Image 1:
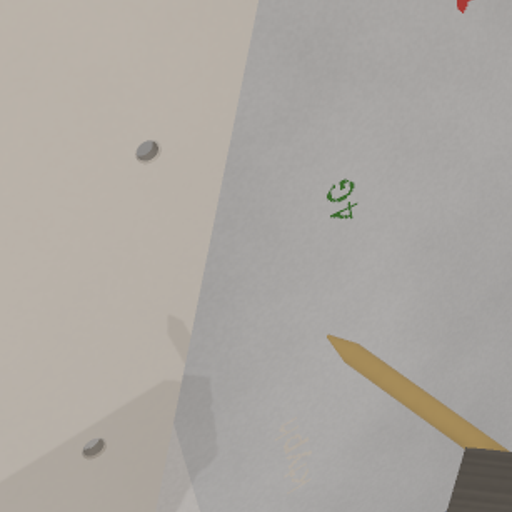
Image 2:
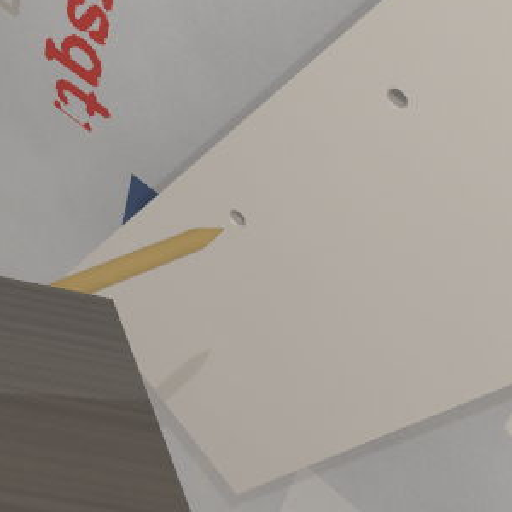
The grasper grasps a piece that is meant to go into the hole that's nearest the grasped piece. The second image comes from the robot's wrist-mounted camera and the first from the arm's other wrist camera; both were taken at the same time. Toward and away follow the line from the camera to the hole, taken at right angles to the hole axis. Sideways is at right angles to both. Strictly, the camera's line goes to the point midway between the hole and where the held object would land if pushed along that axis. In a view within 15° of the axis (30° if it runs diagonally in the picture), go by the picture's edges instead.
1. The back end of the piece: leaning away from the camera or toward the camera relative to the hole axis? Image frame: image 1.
away

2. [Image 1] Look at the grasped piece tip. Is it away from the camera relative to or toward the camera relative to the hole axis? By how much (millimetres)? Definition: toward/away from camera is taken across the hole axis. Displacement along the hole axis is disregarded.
away, 5 mm

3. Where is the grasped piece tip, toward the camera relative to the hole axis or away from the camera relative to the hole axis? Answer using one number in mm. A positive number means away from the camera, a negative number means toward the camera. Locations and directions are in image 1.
+5

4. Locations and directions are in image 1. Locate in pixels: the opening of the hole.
(148, 151)

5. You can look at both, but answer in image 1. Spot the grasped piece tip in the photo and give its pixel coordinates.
(327, 335)

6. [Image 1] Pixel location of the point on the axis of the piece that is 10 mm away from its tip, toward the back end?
(405, 391)

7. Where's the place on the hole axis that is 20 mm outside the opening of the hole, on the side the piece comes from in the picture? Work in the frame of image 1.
(233, 232)

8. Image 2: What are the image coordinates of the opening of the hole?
(396, 99)

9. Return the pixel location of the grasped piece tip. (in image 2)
(222, 229)

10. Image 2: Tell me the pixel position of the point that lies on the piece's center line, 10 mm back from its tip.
(146, 258)

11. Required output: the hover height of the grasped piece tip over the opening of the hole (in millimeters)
35 mm

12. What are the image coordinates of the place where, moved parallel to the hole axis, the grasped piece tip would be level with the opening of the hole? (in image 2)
(397, 64)

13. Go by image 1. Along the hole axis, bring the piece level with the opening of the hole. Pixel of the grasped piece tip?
(169, 181)

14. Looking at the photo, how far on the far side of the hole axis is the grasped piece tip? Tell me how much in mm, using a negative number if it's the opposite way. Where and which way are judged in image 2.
-4

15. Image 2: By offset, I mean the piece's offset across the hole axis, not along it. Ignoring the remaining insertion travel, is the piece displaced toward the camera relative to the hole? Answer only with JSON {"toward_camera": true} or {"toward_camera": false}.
{"toward_camera": true}
